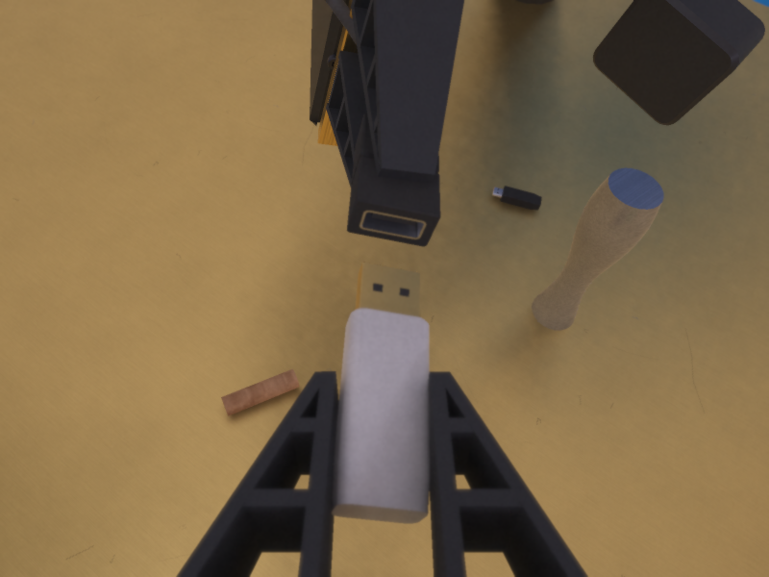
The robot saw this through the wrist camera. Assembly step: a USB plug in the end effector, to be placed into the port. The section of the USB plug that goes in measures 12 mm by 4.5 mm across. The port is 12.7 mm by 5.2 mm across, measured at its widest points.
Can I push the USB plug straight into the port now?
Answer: Yes. It's lined up and straight, so guide it straight in.
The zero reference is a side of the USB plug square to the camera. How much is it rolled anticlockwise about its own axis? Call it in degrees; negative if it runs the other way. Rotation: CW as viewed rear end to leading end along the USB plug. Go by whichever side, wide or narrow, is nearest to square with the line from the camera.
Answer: -13
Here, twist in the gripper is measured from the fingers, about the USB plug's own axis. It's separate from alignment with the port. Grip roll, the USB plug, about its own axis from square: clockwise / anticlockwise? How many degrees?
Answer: 14° clockwise
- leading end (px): (389, 273)
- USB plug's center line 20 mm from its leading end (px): (385, 361)
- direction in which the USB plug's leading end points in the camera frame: [0.04, -0.81, 0.58]
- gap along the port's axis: 13 mm
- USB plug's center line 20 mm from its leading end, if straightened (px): (385, 361)
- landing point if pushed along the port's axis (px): (391, 224)
